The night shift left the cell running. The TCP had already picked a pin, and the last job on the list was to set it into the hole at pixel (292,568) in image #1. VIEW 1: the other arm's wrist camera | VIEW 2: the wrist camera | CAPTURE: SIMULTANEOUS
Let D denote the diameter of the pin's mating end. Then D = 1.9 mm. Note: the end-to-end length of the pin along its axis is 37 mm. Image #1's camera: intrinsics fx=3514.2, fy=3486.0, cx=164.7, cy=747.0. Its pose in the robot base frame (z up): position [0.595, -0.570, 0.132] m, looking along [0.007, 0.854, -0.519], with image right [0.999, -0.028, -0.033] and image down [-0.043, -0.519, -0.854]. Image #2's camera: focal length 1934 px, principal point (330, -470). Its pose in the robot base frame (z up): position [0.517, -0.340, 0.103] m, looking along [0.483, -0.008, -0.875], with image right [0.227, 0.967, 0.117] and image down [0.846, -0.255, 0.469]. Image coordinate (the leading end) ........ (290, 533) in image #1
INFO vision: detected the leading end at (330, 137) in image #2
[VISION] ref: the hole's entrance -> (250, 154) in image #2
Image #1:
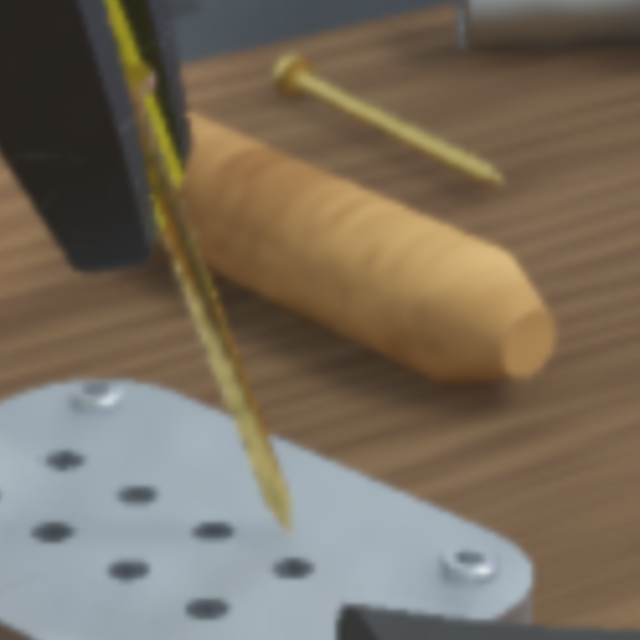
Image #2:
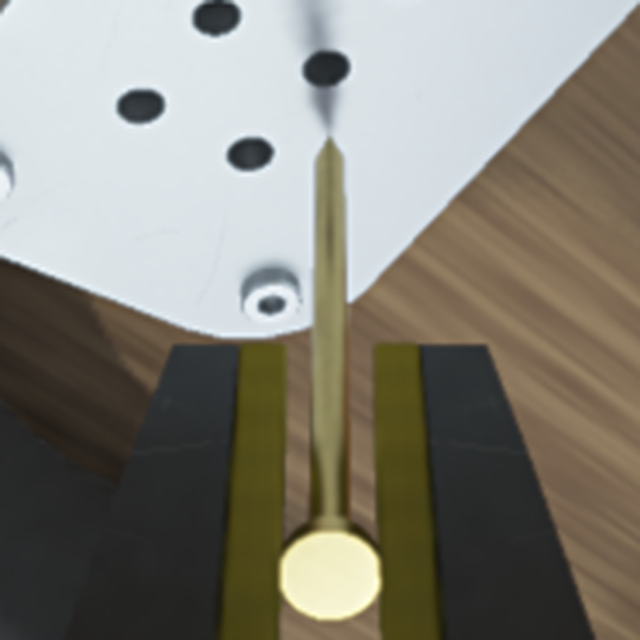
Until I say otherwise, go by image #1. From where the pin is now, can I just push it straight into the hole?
Not yet. Swing the pin's tail end 16.8° to the right and 3.7° further from the camera, pivoting on its leading end. Shift the pin 0.50 cm nearer to the camera. Then slide it straight in.
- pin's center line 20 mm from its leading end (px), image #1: (200, 294)
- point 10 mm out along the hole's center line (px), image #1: (290, 440)
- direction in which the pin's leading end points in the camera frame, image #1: [0.32, 0.78, 0.54]
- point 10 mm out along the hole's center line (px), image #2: (264, 285)
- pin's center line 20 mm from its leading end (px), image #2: (330, 338)
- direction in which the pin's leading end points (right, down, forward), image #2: [0.00, -0.21, 0.98]
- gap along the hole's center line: 0.02 cm
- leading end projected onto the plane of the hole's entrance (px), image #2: (329, 135)
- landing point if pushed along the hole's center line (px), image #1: (290, 535)
